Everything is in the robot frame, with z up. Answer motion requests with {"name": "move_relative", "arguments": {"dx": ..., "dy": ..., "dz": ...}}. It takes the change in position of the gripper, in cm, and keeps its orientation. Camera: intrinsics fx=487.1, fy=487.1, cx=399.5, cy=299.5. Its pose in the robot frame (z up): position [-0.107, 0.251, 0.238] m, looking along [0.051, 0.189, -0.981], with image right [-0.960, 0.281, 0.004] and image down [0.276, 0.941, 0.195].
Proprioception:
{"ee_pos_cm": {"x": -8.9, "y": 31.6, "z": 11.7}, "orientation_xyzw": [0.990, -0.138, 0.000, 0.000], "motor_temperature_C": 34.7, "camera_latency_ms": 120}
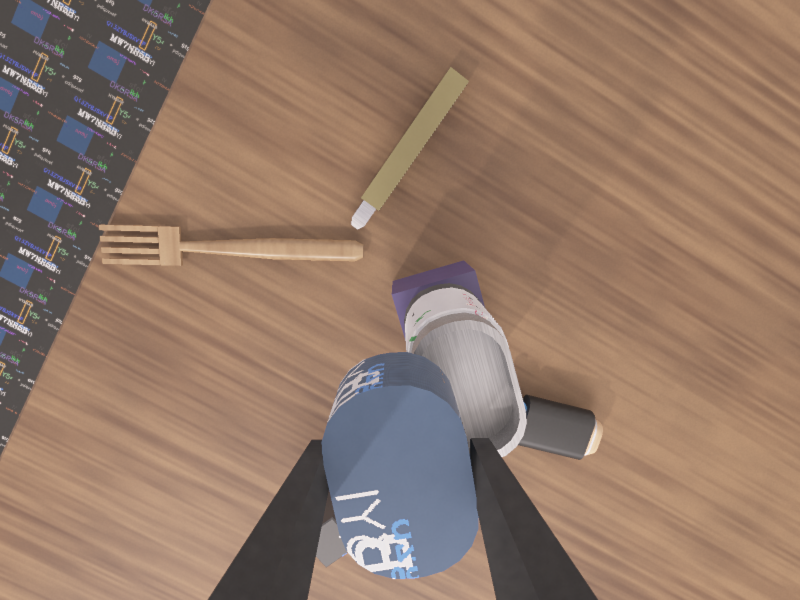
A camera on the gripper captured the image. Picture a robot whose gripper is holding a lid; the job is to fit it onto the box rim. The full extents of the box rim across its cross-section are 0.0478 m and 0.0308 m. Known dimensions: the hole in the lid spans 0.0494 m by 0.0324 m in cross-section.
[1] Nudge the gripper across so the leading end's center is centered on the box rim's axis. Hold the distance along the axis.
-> {"name": "move_relative", "arguments": {"dx": -2.3, "dy": -0.3, "dz": 0.0}}

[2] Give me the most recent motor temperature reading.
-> 34.7 C
